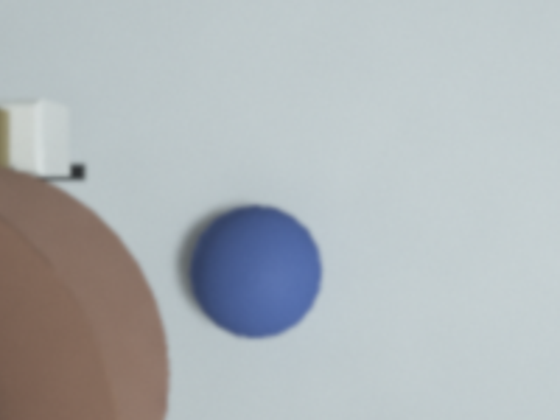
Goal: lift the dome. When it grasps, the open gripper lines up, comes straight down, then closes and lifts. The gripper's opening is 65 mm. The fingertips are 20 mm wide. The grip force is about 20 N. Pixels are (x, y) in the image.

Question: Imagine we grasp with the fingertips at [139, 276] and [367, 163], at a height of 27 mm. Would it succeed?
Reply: No
